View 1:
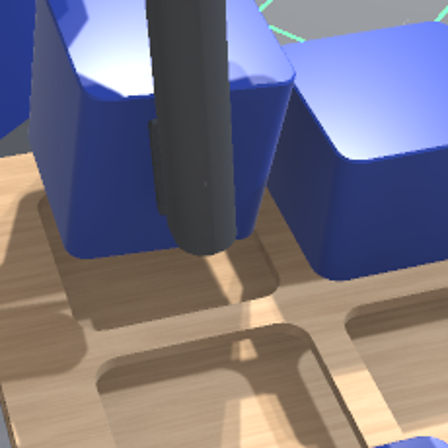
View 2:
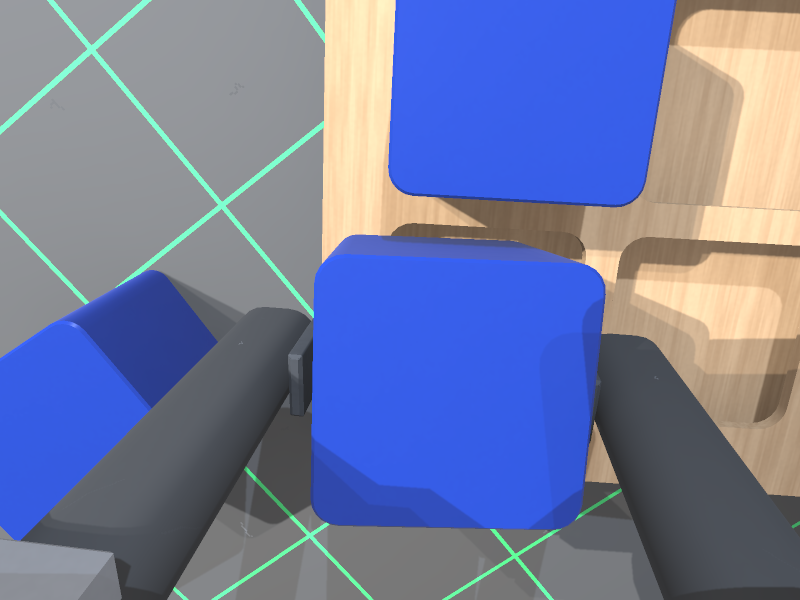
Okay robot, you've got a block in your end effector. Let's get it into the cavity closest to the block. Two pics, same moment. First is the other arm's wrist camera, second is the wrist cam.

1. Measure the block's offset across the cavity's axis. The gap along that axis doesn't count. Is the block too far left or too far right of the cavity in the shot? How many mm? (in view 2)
Left, 8.9 mm

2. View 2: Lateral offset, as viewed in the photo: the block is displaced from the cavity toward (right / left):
Left

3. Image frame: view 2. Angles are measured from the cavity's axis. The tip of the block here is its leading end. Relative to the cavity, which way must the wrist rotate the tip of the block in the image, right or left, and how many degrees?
Right, 5 degrees

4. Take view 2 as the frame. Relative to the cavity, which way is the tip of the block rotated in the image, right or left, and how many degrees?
Left, 5 degrees

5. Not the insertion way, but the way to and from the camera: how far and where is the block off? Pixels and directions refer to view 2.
1.6 mm too close to the camera

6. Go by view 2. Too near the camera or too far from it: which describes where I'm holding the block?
Too near the camera.

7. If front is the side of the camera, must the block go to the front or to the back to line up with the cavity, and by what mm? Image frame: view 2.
To the back, 1.6 mm.

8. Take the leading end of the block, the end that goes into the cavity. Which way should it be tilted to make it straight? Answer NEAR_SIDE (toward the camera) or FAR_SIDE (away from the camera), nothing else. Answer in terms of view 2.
NEAR_SIDE

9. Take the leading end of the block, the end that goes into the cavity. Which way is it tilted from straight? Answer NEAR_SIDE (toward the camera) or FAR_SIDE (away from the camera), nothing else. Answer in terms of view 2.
FAR_SIDE
